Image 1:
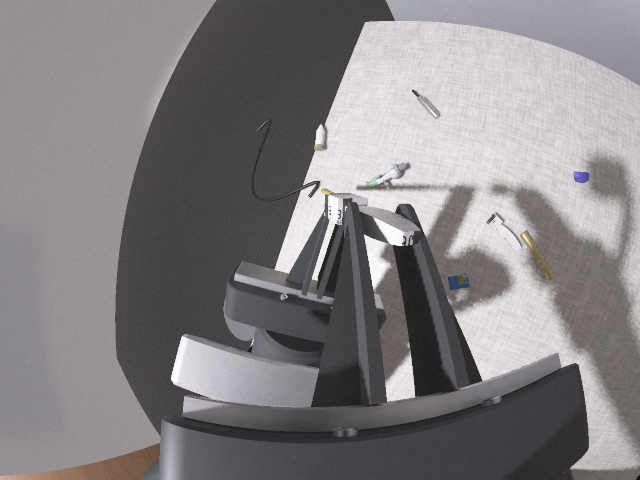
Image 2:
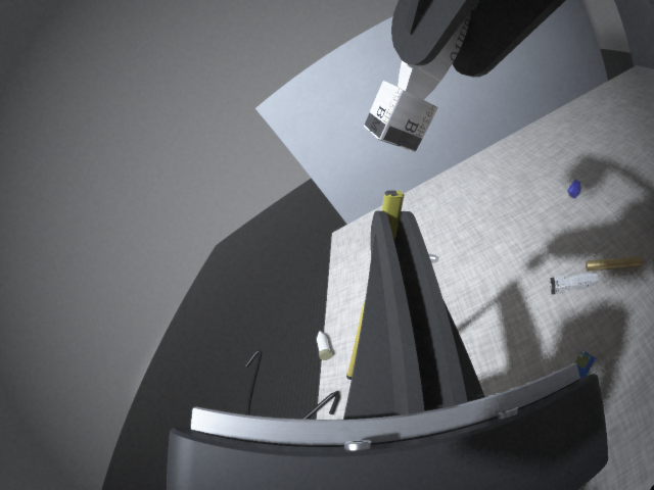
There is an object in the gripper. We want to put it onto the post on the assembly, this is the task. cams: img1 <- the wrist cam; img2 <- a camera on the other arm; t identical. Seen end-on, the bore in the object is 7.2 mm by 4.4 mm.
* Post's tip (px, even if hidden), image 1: (342, 202)
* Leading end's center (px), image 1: (338, 204)
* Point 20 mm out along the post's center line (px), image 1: (347, 206)
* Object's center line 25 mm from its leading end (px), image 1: (365, 216)
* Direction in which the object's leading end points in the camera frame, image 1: [-0.33, -0.28, 0.90]
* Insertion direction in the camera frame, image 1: [-0.02, -0.20, 0.98]
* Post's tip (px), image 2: (394, 192)
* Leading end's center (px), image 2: (389, 138)
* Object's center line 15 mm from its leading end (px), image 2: (411, 93)
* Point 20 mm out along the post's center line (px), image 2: (403, 133)
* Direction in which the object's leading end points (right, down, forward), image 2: [-0.32, 0.73, 0.61]
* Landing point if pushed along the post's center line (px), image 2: (382, 192)
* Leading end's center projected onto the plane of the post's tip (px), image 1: (334, 201)

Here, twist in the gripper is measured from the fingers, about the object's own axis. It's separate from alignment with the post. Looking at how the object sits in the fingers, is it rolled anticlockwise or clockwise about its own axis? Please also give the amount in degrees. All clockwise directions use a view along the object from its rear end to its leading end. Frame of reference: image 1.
1° clockwise

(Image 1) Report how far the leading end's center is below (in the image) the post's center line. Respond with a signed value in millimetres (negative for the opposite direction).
-1

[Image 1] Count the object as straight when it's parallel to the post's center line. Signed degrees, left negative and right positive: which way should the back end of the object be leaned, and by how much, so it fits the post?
-18°

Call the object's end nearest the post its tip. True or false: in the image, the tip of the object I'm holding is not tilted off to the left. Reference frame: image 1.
False

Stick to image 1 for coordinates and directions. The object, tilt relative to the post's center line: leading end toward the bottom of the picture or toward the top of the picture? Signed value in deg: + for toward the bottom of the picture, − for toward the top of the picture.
-5

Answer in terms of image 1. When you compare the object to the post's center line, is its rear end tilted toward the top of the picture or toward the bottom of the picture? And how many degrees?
5° down

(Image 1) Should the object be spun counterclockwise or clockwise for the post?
Clockwise

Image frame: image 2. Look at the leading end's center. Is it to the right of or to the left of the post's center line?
Left

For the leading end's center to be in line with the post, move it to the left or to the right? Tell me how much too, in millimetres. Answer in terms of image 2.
4 mm right
